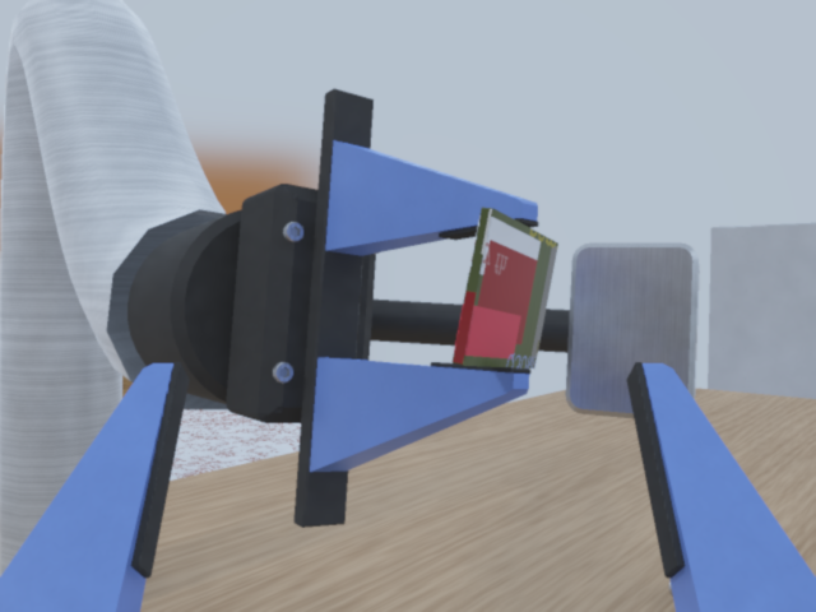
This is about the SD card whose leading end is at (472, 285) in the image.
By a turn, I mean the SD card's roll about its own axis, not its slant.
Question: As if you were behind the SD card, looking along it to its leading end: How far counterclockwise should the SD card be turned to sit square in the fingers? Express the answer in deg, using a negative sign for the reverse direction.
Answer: -8
